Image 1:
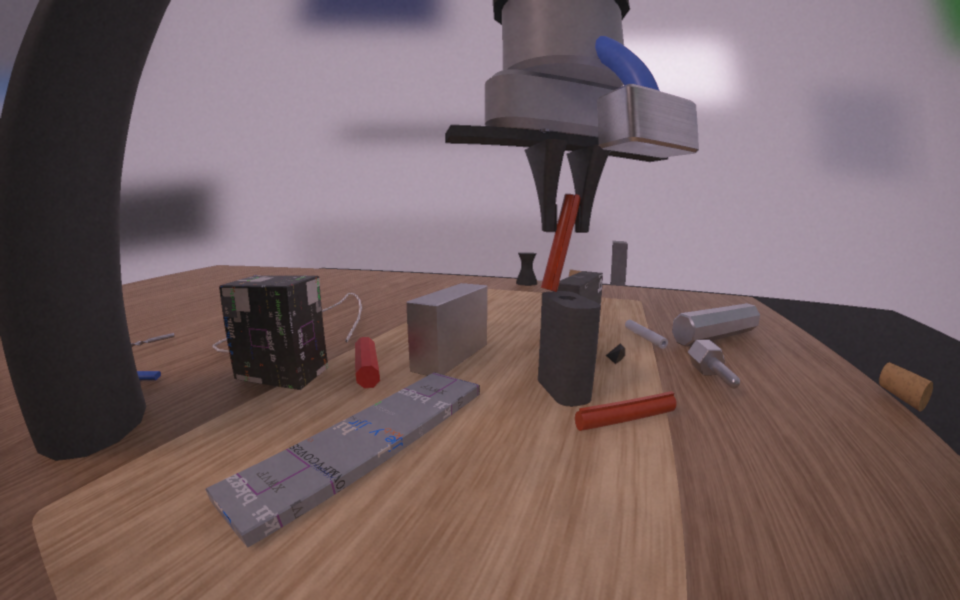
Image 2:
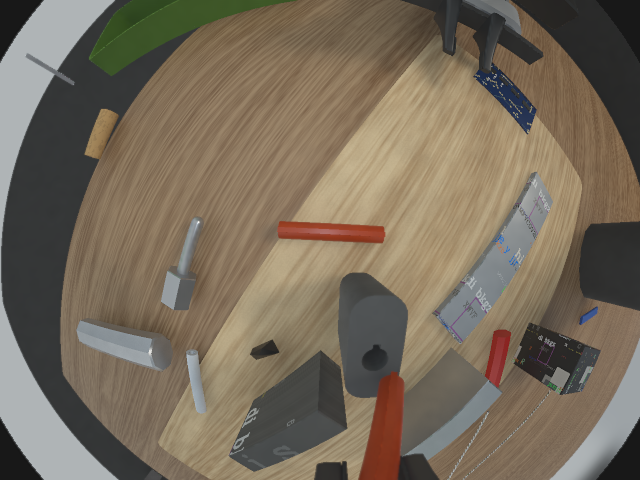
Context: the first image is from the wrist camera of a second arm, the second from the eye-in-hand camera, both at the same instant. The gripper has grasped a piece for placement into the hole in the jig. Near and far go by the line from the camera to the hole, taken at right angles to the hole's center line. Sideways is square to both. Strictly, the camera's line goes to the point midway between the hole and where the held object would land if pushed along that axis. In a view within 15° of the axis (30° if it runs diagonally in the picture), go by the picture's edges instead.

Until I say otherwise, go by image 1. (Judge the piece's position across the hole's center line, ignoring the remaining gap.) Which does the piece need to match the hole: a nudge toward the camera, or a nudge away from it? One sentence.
It needs a nudge toward the camera.

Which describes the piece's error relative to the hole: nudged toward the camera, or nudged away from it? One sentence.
It's nudged away from the camera.

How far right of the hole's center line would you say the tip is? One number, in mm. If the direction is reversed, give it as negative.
-9.8

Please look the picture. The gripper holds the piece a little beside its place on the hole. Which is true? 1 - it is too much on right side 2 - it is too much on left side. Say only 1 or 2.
2

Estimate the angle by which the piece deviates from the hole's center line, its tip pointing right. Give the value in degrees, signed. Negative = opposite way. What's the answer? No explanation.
-13

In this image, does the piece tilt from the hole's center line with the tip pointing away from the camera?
no

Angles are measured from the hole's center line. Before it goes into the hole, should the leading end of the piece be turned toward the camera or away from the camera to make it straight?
away
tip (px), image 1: (548, 289)
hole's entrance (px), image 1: (567, 297)
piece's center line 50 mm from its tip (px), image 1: (571, 199)
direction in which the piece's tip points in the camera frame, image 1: [-0.26, 0.96, 0.05]
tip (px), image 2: (391, 384)
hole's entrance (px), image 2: (375, 360)
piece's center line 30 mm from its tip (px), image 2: (382, 455)
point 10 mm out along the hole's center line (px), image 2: (381, 376)
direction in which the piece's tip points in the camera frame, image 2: [0.31, -0.10, 0.94]
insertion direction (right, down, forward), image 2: [0.02, 0.00, 1.00]
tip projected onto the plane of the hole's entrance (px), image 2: (389, 380)
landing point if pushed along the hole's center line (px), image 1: (548, 294)
